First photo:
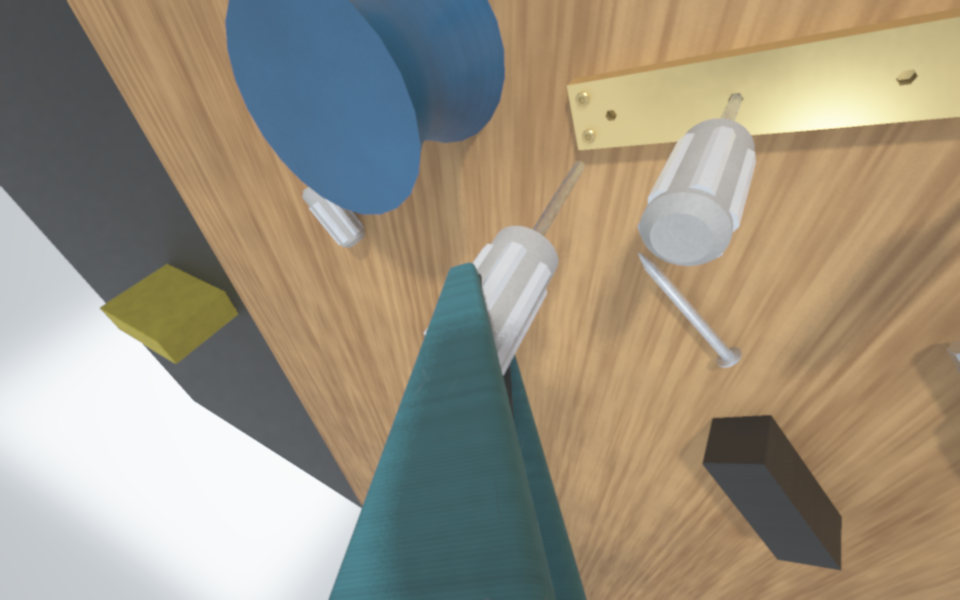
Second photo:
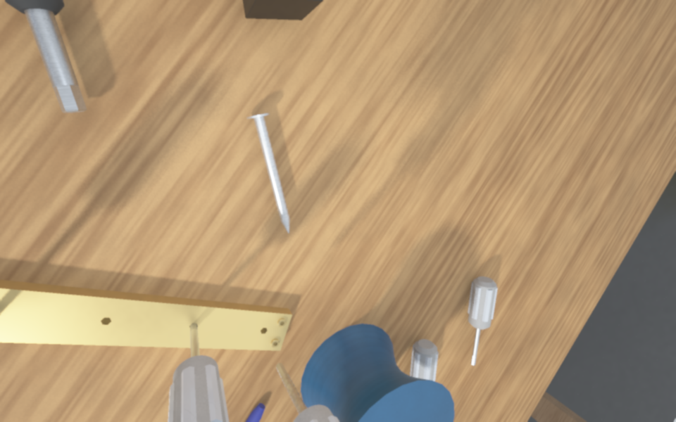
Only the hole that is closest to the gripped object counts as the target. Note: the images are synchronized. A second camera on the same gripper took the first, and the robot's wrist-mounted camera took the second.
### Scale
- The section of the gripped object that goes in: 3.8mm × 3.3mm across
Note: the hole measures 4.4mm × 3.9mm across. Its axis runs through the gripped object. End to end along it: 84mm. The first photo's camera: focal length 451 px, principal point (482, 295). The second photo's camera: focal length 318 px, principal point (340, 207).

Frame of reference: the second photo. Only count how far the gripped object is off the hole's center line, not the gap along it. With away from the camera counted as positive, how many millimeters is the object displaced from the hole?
-2.3 mm

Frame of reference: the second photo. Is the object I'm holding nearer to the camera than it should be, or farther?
It's nearer than it should be.

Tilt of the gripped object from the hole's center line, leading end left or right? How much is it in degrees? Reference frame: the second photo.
3 degrees left

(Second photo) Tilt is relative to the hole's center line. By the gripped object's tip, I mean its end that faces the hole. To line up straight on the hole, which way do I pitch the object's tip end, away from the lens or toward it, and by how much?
Toward the lens, 5°
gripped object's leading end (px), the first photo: (579, 165)
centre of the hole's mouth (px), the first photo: (611, 115)
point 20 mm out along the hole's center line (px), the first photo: (592, 138)
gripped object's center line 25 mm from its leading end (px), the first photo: (550, 212)
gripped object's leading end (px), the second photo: (279, 365)
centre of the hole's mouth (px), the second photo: (263, 330)
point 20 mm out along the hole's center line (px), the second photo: (272, 350)
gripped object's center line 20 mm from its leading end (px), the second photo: (292, 390)
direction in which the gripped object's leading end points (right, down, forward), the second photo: [-0.46, -0.12, 0.88]
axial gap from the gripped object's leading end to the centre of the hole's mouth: 35.7 mm
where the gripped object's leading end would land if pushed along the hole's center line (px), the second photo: (263, 327)
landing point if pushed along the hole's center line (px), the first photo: (614, 121)

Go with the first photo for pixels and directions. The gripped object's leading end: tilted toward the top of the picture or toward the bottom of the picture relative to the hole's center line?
up
